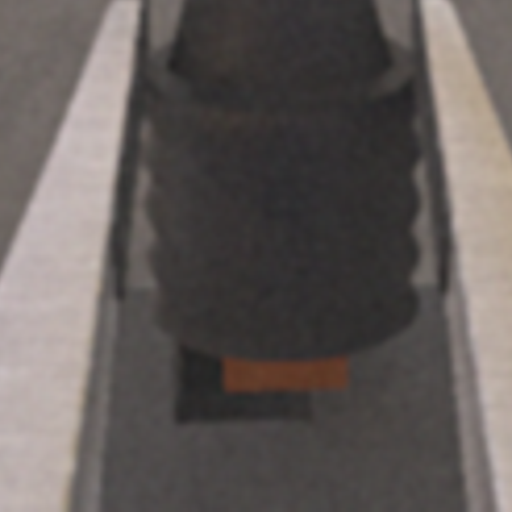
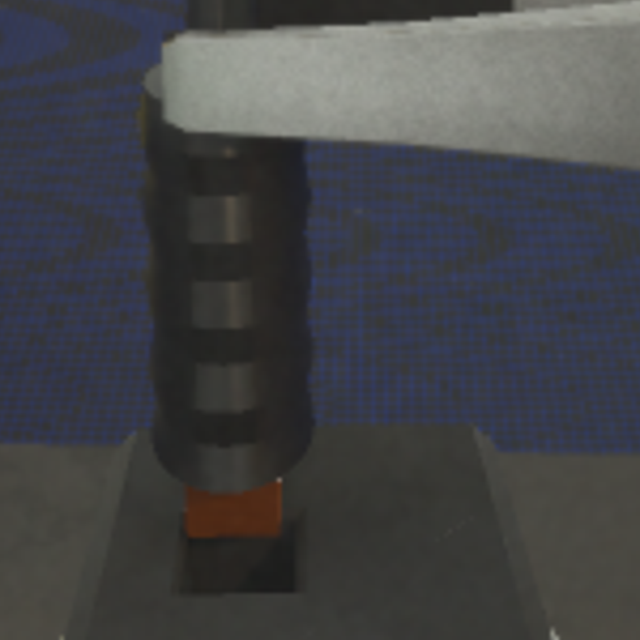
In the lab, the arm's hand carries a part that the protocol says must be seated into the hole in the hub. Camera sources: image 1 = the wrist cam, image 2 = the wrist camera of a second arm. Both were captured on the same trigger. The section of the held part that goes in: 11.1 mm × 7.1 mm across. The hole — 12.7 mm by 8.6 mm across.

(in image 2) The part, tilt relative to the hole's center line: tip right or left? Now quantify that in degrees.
0°

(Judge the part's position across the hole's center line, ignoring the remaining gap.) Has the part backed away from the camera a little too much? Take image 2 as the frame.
Yes

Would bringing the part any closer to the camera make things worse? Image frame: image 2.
No

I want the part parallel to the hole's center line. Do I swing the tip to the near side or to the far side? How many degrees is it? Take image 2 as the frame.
0°

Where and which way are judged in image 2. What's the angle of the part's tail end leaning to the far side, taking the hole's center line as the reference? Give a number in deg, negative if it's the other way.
0

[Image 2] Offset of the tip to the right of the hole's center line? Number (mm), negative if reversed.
0
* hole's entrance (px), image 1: (244, 376)
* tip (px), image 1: (285, 357)
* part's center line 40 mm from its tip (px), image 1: (279, 12)
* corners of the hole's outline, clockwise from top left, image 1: (179, 337), (311, 335), (313, 417), (173, 419)
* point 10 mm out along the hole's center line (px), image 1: (242, 297)
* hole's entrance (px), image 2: (240, 548)
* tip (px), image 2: (236, 504)
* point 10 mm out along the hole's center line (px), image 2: (237, 427)
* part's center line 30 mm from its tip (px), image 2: (225, 135)
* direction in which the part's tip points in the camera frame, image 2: [0.01, 0.97, 0.25]
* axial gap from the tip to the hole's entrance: 2 mm
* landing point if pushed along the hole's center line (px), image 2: (236, 526)
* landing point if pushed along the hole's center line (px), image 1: (285, 371)

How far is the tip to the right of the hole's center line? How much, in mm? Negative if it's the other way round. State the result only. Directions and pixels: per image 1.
4

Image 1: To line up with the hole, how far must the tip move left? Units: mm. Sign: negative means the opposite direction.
4
